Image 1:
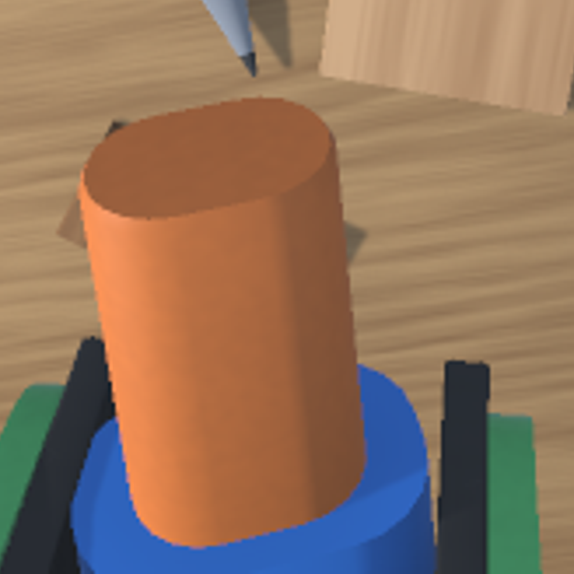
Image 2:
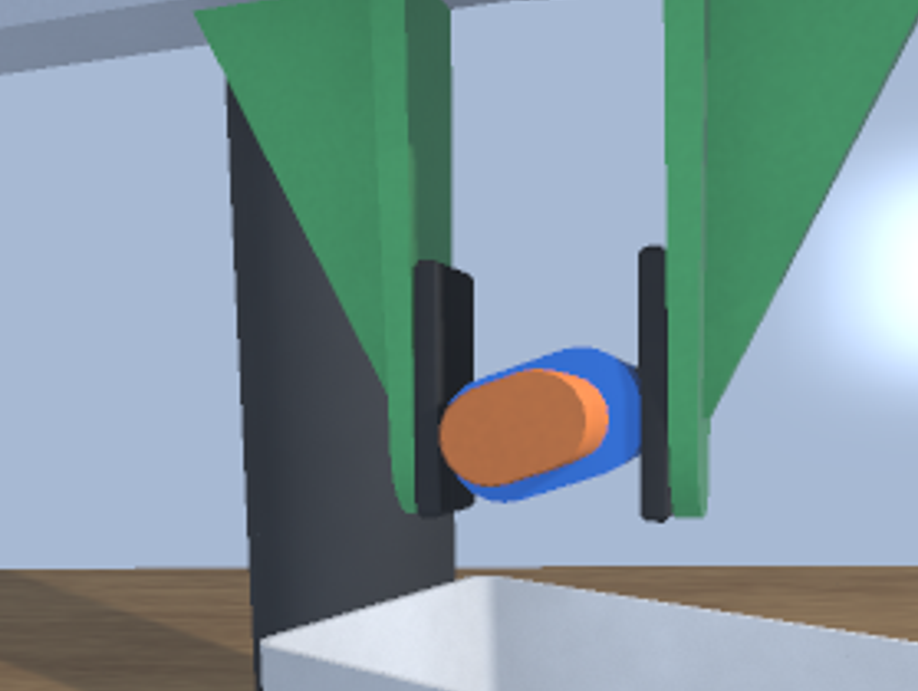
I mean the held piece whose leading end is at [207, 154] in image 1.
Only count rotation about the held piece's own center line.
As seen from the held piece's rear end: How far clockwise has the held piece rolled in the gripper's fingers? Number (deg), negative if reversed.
+18
